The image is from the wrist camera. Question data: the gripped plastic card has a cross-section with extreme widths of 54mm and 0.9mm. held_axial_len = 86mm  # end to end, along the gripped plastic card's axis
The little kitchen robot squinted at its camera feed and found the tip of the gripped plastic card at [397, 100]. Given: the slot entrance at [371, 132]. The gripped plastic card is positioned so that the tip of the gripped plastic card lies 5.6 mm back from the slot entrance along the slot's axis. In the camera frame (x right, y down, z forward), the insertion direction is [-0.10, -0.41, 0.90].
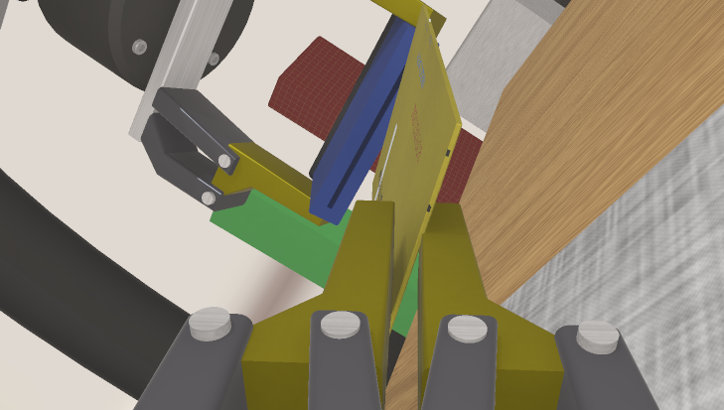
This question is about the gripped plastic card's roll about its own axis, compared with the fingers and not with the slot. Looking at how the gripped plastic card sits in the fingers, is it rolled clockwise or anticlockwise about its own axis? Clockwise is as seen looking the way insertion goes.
Clockwise

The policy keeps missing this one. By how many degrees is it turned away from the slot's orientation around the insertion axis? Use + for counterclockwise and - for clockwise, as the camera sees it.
15°

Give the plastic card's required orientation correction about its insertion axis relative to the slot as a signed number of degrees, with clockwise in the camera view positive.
15°

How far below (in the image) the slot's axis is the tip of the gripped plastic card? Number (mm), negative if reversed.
-10.4

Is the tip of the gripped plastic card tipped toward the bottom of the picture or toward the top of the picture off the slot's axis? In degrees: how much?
Up, 7°

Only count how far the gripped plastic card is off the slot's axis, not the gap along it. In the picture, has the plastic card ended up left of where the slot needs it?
No

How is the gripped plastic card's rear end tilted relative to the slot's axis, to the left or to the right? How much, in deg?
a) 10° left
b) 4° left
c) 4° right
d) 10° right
b

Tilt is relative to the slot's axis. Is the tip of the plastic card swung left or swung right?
It's swung right.

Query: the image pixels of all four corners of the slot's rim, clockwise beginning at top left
[413, 49], [418, 52], [332, 207], [327, 205]

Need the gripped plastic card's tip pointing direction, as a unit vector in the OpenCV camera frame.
[-0.03, -0.52, 0.85]

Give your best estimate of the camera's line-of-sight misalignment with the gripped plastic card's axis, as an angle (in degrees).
19°

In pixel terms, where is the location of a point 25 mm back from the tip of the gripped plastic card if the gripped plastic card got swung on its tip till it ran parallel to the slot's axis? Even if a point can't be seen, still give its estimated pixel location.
[406, 121]

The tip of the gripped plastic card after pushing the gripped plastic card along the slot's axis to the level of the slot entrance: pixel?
[395, 96]

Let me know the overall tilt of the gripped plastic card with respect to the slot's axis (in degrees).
8°
